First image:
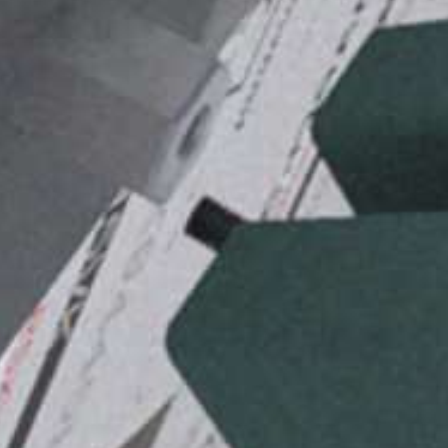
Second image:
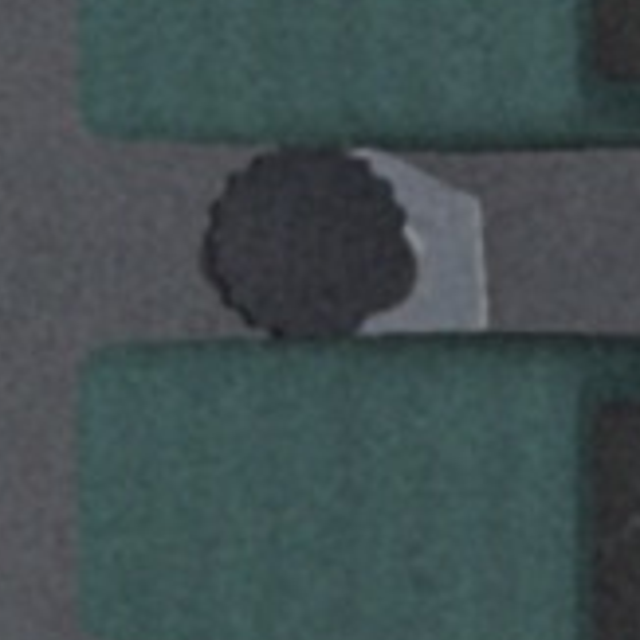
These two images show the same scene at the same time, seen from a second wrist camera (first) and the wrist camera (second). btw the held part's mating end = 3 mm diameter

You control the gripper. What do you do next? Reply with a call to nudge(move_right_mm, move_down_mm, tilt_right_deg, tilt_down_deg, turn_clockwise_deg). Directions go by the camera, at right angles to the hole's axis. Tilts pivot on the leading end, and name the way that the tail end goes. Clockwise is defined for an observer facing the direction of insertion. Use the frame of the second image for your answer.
nudge(6.4, 0.4, 0, 3, 0)

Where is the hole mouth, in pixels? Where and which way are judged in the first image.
(193, 136)

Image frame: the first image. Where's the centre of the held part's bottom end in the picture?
(195, 214)

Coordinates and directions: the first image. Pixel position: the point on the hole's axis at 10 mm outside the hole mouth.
(342, 215)

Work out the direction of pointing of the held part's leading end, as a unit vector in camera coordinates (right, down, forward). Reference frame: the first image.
[-0.85, -0.51, 0.14]

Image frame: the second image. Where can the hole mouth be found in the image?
(379, 270)

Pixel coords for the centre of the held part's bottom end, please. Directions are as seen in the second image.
(232, 261)

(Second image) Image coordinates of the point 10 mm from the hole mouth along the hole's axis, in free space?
(436, 273)

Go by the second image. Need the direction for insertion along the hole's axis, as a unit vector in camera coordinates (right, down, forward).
[-0.16, 0.00, 0.99]

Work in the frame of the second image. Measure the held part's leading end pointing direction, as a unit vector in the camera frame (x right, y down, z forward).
[-0.16, 0.05, 0.99]

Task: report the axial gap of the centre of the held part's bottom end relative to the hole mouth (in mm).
1.3 mm

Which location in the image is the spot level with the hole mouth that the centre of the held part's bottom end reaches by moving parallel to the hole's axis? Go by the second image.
(227, 261)

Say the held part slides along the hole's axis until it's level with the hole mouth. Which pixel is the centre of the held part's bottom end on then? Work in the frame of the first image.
(176, 204)

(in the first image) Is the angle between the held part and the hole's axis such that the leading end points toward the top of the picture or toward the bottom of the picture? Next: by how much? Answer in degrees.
Up, 2 deg
